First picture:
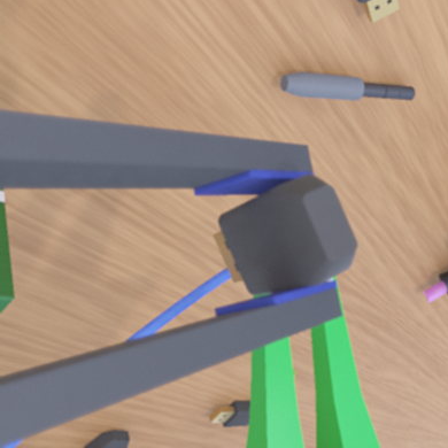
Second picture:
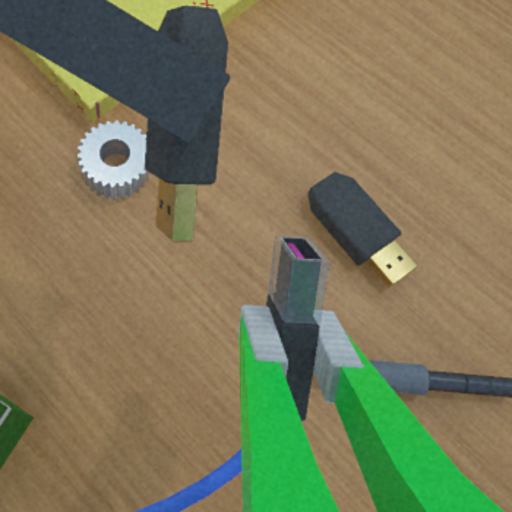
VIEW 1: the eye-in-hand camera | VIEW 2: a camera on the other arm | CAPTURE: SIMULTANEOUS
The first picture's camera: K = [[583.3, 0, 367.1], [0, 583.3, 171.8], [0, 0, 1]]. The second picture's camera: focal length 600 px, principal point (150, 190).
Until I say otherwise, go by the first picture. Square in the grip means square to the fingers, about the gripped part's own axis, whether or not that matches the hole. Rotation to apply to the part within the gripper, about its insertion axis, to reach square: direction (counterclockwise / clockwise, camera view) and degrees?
clockwise, 14°

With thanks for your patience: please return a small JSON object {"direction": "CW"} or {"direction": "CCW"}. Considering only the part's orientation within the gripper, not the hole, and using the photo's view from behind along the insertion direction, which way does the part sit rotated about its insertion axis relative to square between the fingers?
{"direction": "CCW"}

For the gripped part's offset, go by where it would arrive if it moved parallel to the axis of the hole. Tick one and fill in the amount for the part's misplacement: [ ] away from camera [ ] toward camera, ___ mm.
Toward camera, 26 mm

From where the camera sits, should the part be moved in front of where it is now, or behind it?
behind

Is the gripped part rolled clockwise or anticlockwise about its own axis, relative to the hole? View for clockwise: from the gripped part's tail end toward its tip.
anticlockwise

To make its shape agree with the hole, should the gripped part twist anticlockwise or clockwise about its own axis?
clockwise
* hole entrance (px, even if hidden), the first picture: (327, 245)
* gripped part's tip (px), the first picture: (231, 255)
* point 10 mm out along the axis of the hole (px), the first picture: (349, 242)
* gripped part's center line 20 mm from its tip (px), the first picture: (268, 242)
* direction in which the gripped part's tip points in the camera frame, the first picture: [-0.56, 0.23, 0.79]
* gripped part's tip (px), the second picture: (173, 234)
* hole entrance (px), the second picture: (301, 248)
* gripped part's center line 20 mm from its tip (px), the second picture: (181, 137)
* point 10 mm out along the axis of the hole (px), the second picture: (307, 201)
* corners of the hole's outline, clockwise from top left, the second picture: (281, 237), (304, 238), (322, 260), (296, 258)
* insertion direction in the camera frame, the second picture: [-0.07, 0.97, 0.25]
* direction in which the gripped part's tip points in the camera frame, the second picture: [-0.07, 0.98, 0.18]
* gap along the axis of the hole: 1 mm
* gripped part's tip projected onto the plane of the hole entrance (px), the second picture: (173, 237)
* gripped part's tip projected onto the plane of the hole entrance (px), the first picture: (230, 255)
